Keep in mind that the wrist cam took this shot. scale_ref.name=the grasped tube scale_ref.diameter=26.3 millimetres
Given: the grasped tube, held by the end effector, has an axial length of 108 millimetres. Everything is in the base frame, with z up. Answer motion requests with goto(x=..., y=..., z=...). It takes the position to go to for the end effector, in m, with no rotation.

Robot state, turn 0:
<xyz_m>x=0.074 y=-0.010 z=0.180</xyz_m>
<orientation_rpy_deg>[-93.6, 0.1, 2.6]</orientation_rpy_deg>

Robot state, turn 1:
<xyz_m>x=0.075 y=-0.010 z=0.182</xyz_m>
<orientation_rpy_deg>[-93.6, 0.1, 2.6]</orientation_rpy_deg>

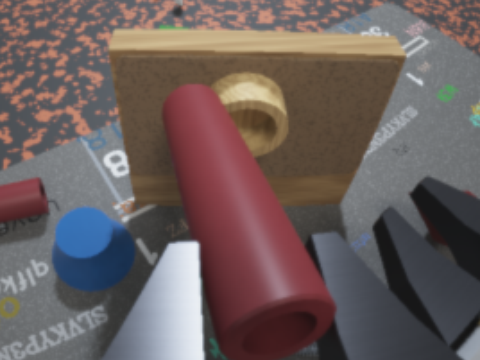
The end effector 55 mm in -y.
goto(x=0.075, y=-0.065, z=0.182)
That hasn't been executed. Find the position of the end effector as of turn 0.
x=0.074 y=-0.010 z=0.180
